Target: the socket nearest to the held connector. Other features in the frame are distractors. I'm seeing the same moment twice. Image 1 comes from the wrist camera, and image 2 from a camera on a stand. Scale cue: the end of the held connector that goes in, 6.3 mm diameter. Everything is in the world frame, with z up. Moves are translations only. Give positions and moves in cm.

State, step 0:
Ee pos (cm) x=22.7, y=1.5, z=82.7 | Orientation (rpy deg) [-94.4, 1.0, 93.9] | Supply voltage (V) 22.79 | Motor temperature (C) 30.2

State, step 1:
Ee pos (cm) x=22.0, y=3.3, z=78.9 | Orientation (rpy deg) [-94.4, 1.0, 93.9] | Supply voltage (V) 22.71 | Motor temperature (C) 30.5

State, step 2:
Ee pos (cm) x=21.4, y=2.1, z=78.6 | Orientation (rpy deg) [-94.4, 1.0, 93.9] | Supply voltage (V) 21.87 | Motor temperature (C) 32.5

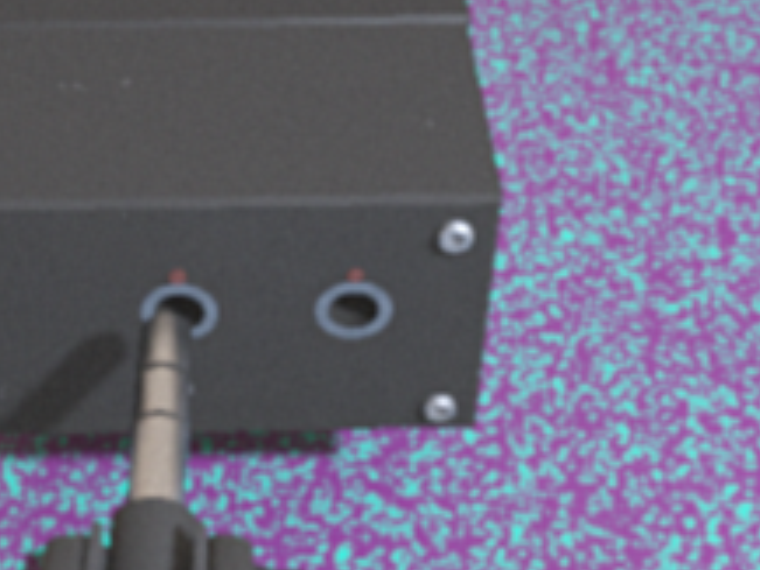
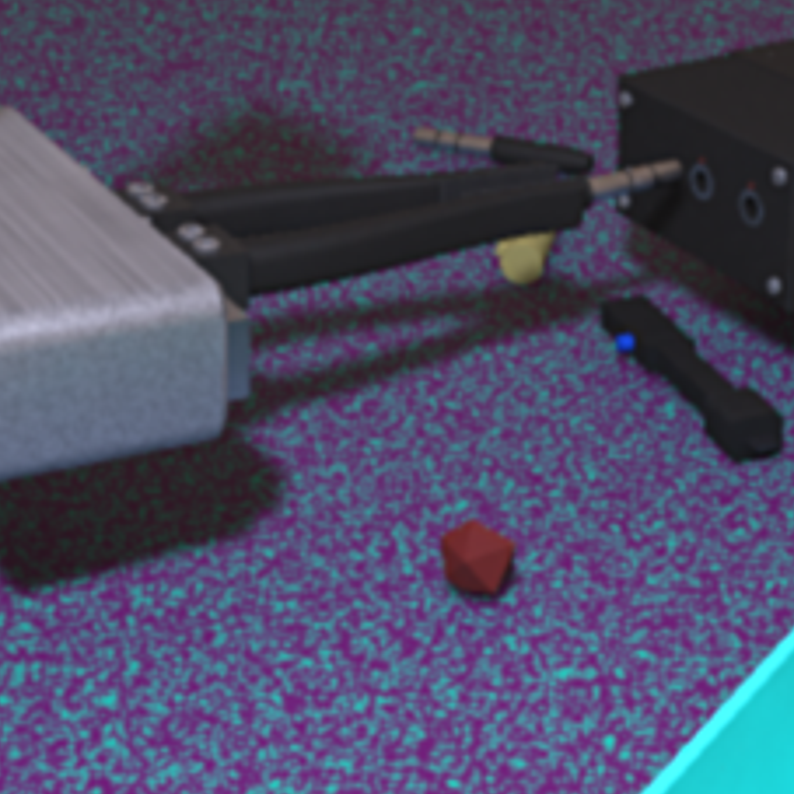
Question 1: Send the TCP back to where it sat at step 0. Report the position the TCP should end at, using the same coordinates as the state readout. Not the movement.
x=22.7, y=1.5, z=82.7
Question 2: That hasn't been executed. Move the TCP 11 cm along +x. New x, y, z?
x=32.4, y=2.1, z=78.6
